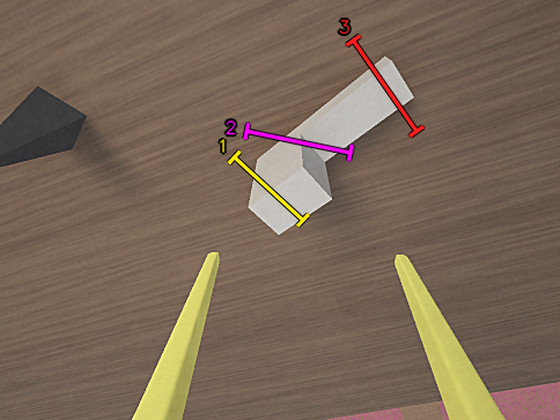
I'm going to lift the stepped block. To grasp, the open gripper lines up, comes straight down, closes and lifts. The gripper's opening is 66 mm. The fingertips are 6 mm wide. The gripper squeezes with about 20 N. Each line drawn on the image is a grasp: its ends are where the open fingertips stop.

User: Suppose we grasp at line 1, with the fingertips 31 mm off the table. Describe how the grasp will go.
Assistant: It's held firmly, and lifts cleanly.
